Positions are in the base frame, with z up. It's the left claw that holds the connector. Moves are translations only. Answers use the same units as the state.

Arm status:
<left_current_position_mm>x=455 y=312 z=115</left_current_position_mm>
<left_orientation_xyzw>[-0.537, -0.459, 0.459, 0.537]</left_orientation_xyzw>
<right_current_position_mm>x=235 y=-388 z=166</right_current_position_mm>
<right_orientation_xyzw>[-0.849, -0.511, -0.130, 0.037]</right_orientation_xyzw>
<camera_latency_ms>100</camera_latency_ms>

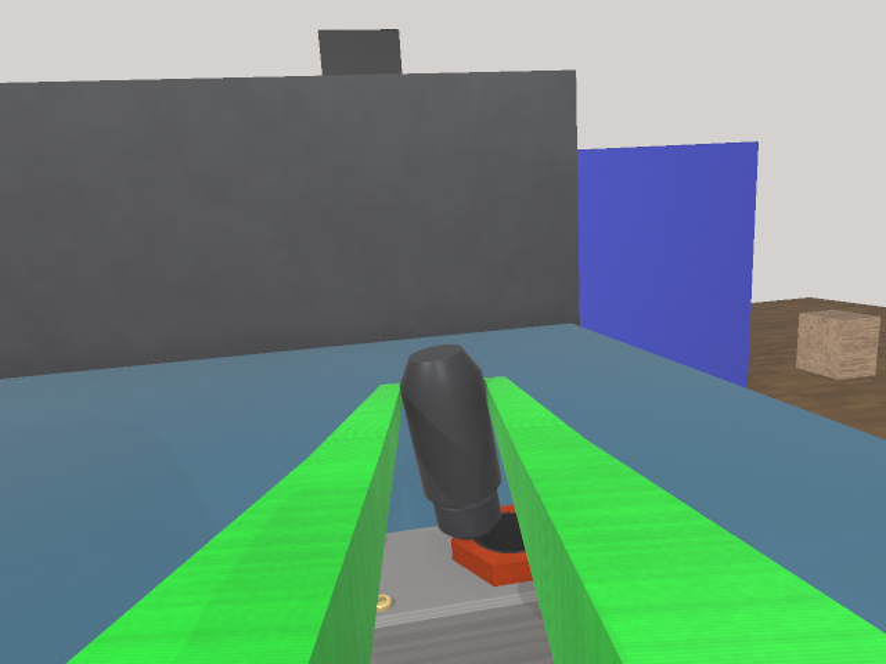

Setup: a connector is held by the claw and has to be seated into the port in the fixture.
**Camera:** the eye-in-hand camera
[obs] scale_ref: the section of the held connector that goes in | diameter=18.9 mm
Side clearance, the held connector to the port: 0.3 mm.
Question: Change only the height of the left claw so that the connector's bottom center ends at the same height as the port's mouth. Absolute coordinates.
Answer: x=455 y=312 z=114
